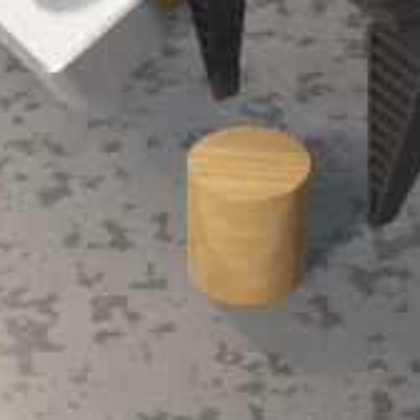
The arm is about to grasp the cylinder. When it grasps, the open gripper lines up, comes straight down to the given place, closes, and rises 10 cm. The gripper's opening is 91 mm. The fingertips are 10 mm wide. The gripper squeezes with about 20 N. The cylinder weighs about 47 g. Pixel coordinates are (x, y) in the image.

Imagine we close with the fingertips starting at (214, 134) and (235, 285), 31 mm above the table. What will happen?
It's held firmly, and lifts cleanly.
